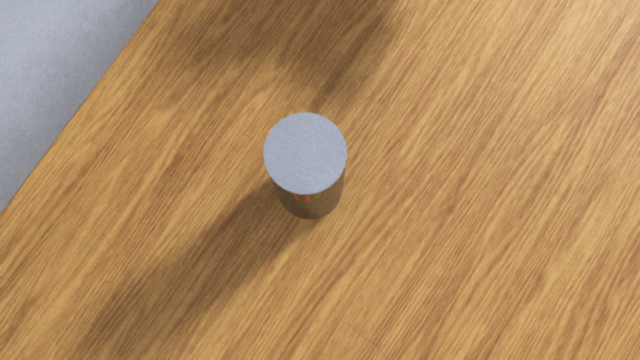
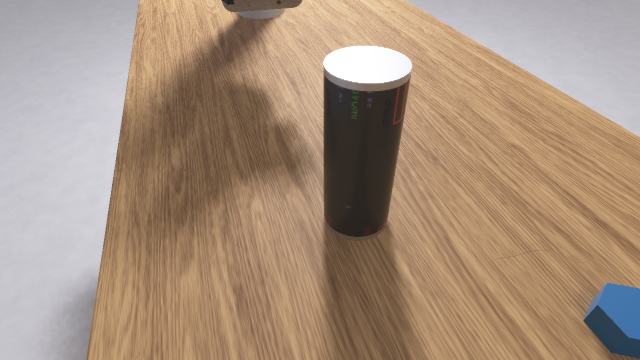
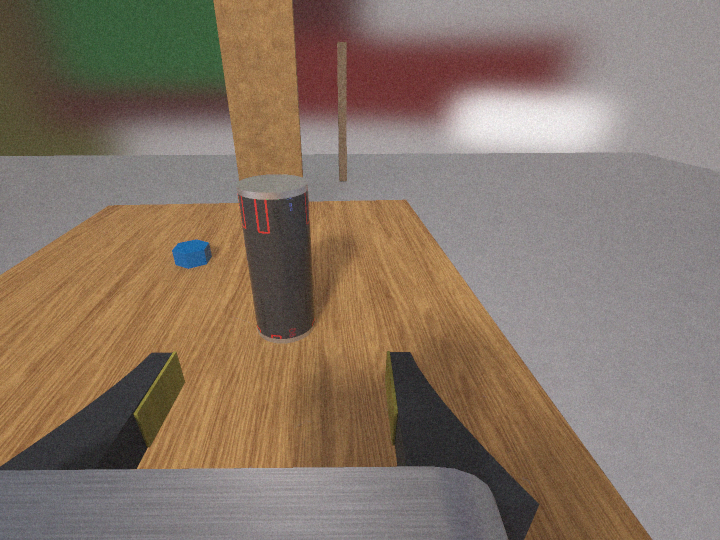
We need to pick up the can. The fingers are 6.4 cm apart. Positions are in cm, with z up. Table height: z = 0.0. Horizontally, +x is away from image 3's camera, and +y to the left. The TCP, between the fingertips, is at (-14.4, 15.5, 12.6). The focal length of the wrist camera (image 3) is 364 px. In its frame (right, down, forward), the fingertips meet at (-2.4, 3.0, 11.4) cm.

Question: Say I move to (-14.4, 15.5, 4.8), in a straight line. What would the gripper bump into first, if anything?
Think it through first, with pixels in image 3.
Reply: Path of the gripper's tip: (284, 366) to (300, 508)
Height above the table: 12.6 cm to 4.8 cm
Nothing is in the way.
Answer: Nothing
